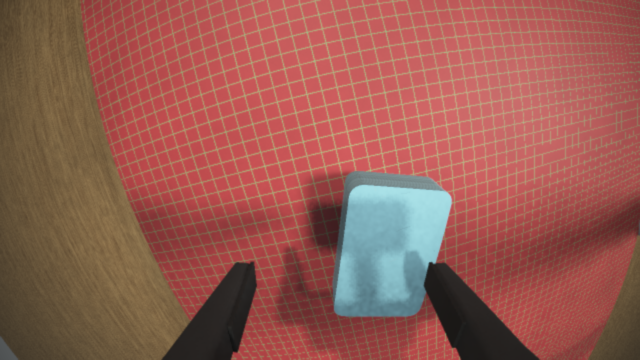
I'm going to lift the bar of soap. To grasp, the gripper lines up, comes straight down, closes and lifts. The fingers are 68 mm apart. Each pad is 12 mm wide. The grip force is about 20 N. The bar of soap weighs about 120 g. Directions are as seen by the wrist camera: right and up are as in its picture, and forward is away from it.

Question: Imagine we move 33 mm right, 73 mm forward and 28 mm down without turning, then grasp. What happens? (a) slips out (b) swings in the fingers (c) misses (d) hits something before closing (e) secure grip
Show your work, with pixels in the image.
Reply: Open fingertips: [332, 280] and [431, 277]
Their height above the table: 17 mm
Way in: clear.
The fingers overlap it by 10 mm from their tips.
Width at the pads: 59 mm
Once gripped, the pads press on it head-on.
Weight: about 120 g
Center of mass: [386, 249], 22 mm horizontally from the middle of where it's gripped
The pads can hold that.
Answer: e
